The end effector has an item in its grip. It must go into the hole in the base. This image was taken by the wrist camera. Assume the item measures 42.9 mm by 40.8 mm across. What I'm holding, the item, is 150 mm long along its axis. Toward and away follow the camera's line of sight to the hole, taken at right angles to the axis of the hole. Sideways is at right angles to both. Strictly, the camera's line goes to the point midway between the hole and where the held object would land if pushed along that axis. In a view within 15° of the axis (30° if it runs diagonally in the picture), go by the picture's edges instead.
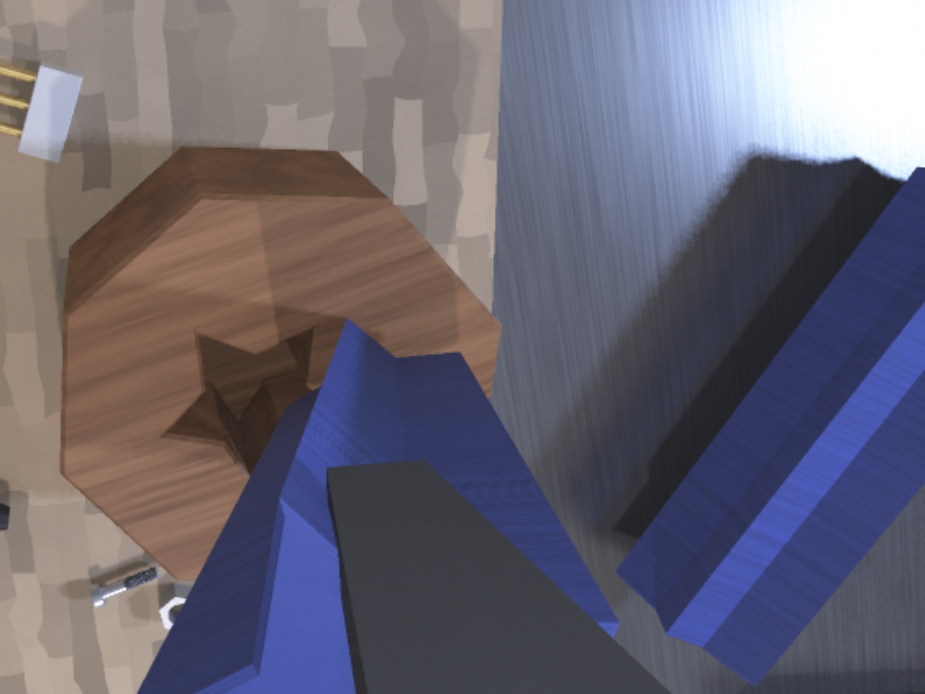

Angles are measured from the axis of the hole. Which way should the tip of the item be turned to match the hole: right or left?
Left
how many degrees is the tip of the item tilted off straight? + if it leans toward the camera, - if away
-23.7°
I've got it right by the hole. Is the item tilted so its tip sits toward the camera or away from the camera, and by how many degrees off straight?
Tip away from the camera, 23.7°
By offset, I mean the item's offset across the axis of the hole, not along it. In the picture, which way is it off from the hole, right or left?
right
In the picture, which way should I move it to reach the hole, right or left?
left
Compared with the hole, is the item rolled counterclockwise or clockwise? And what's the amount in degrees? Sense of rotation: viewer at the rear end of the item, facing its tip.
15.4° clockwise
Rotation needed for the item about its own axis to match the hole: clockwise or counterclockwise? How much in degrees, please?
15.4° counterclockwise
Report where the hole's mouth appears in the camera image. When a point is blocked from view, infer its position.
(256, 404)
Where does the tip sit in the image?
(382, 406)
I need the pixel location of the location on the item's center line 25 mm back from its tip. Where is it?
(382, 429)
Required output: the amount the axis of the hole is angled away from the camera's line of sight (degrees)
30.9
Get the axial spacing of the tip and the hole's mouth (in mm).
8.4
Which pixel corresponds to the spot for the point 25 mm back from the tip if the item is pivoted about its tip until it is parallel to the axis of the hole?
(418, 465)
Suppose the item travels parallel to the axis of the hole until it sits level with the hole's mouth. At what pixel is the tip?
(372, 389)
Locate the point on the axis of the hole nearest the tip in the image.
(262, 421)
